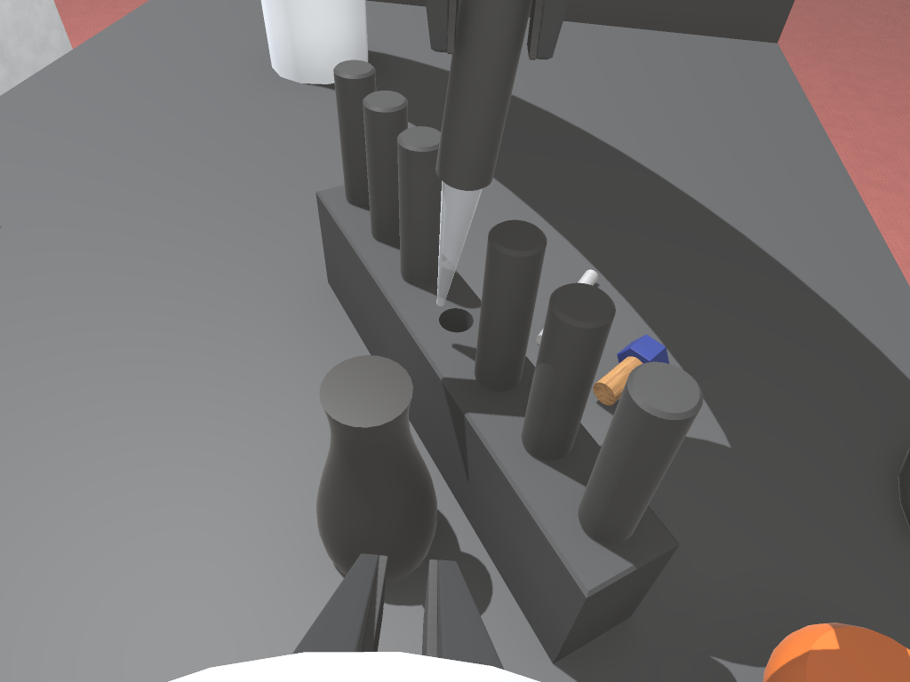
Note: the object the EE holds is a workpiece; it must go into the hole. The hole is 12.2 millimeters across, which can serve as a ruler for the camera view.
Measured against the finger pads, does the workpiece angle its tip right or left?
Left
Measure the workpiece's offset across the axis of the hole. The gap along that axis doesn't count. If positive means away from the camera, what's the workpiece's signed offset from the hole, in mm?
-9.3 mm
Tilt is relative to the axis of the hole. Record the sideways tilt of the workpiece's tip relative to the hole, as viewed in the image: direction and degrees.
Left, 6.0°
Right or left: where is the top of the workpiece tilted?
right
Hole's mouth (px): (456, 320)
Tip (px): (440, 303)
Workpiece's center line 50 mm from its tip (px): (465, 167)
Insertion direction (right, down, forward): [-0.04, 0.69, 0.72]
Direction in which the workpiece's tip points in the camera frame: [-0.15, 0.68, 0.72]
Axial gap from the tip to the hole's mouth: 15.9 mm
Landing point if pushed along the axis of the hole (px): (439, 338)
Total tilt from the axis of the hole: 6.0 degrees
